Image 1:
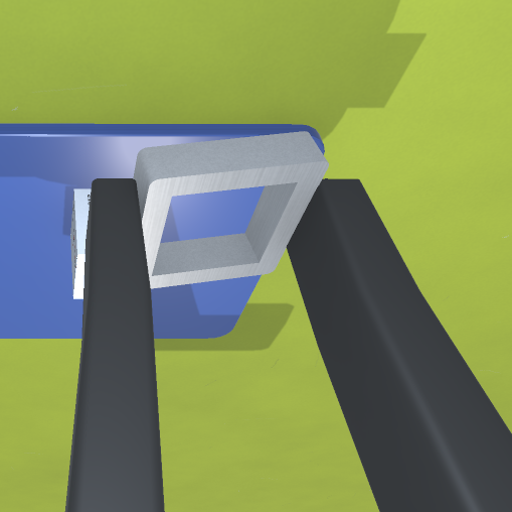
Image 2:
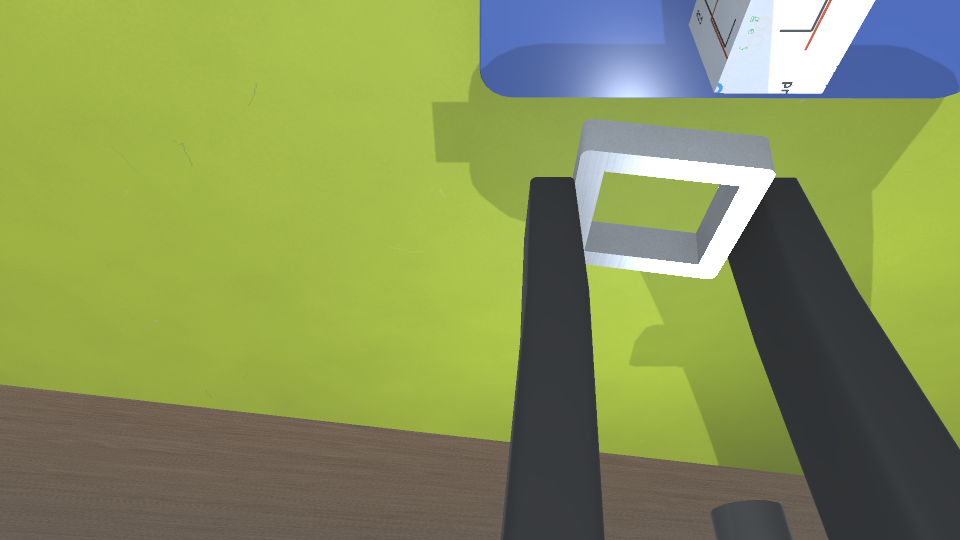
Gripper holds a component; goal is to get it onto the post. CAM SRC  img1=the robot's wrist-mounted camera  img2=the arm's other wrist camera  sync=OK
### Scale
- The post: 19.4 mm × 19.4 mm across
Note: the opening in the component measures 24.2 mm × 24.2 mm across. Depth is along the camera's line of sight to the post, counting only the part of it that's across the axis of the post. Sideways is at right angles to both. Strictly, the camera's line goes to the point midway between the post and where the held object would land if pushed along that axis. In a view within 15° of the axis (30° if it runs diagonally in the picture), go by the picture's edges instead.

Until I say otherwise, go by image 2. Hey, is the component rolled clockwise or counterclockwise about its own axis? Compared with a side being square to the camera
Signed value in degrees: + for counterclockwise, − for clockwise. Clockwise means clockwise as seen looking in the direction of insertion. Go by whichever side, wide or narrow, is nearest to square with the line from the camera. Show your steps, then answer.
Across its leading end, its midline runs from (571, 180) to (738, 198)
Square to the camera, that would run from (571, 194) to (743, 183)
So it's rolled about 15° clockwise
So: -15
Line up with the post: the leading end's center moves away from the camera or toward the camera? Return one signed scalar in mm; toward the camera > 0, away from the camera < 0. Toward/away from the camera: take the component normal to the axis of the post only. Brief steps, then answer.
Image 2: leading end at (654, 189), post at (791, 44)
Image 1: leading end at (205, 201), post at (113, 277)
Let g be the gap along the axis, d the offset away from image 2's camera, and s the offset to the right in image 2
s ≈ -29.8 mm
In image 2 it looks 11.3 mm out along the axis: 0.66 g + 0.73 d + 0.14 s = 11.3
In image 1 it looks -14.0 mm out along the axis: 0.82 g - 0.53 d + 0.22 s = -14.0
Solving: g = 2.9 mm, d = 18.6 mm
So: 18.6
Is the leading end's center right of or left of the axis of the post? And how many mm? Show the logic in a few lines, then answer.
Leading end at (654, 189), post at (791, 44)
Gap along the axis ≈ 2.9 mm
Pushed straight on, it lands at (651, 179)
Its miss has a component of 174.9 px left
Scale that way ≈ 5.87 px/mm
Offset = 174.9 / 5.87 = 29.8 mm
So: left, 29.8 mm
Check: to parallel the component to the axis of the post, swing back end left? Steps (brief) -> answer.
Leading end at (654, 189)
10 mm back along its center line: (655, 226)
If it were straight, that would be at (663, 226)
The difference has a component of 7.3 px left
At about 5.3 px/mm, that's 7.3 / 5.3 = 1.4 mm
Its back end leans asin(1.4 / 10) = 8° that way, so its leading end points right
So: no
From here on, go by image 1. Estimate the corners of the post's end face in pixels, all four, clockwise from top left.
(77, 254), (158, 254), (146, 298), (73, 298)
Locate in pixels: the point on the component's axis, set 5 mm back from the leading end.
(213, 219)
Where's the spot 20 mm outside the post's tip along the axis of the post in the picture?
(120, 347)
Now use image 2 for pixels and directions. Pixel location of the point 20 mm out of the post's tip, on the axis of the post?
(834, 125)
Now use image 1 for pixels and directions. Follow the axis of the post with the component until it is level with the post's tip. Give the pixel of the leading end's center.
(203, 191)
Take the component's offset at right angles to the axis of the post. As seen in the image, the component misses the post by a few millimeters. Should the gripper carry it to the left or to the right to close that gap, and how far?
To the left, 23.0 mm
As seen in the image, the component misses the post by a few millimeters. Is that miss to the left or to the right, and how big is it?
To the right, 23.0 mm
